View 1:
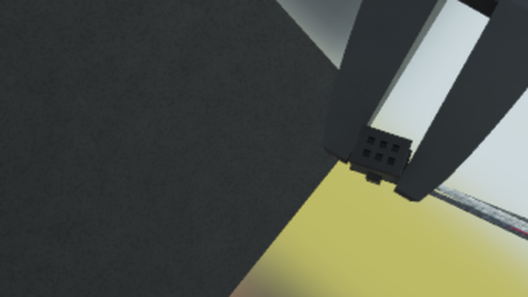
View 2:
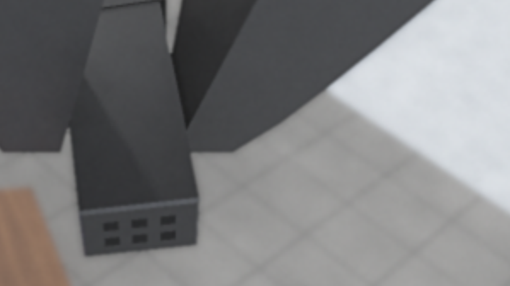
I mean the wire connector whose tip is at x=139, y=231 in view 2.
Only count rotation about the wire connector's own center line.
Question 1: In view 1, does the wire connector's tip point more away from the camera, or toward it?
Toward
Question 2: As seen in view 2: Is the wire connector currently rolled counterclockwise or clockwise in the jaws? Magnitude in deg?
Counterclockwise, 11°
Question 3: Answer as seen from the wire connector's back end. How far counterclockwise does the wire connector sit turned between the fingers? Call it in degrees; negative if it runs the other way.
-11
